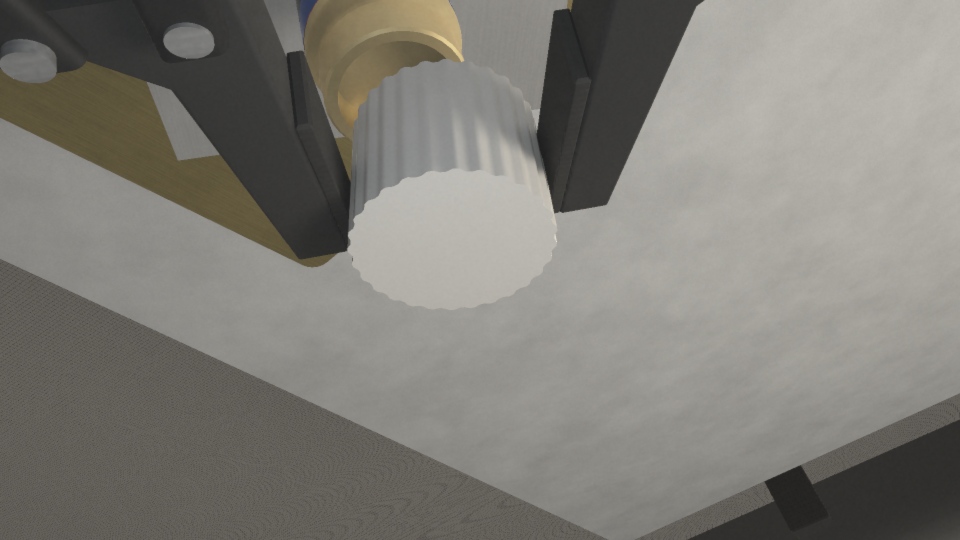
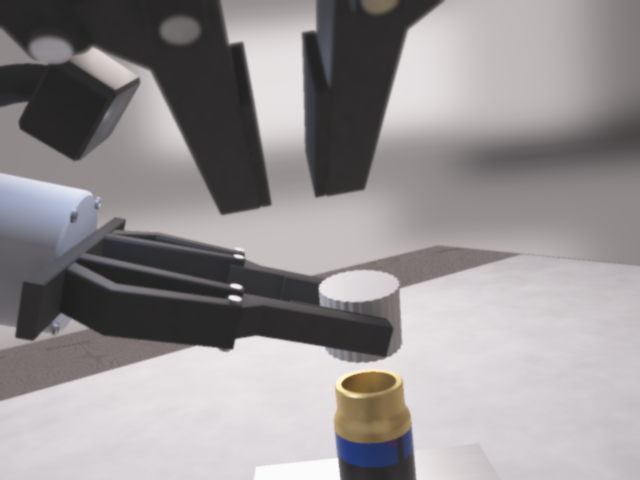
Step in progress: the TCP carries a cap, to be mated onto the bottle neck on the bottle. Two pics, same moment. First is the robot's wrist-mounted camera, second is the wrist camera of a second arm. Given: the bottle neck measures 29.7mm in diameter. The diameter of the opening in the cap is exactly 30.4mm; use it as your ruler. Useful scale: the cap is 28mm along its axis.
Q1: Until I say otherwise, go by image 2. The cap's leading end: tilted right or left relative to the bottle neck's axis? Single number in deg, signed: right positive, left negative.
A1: -1
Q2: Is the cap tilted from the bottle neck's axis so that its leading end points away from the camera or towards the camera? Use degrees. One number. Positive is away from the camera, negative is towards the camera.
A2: +10
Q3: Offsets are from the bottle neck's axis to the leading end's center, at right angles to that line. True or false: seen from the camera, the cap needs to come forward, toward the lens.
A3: True
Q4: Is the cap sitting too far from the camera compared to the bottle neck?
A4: Yes
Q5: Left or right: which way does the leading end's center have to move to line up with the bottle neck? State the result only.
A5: right
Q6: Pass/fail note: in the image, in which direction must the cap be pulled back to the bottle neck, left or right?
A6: Right
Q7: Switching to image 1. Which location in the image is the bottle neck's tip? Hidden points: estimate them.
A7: (398, 95)
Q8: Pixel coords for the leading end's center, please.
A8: (445, 138)
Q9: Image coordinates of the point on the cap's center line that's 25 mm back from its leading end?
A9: (452, 235)
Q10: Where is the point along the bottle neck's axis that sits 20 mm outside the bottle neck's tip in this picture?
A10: (418, 159)
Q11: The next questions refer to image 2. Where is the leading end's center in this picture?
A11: (363, 343)
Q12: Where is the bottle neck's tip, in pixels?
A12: (368, 381)
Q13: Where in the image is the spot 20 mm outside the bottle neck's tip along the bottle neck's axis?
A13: (364, 337)
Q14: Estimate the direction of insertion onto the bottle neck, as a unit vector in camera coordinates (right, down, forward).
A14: [0.10, 0.99, 0.13]
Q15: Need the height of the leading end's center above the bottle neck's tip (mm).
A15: 15.5 mm
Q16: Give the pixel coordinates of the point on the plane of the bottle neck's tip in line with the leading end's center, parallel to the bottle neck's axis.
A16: (366, 376)
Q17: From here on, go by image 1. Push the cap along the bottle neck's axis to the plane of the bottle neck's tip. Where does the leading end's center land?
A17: (428, 90)
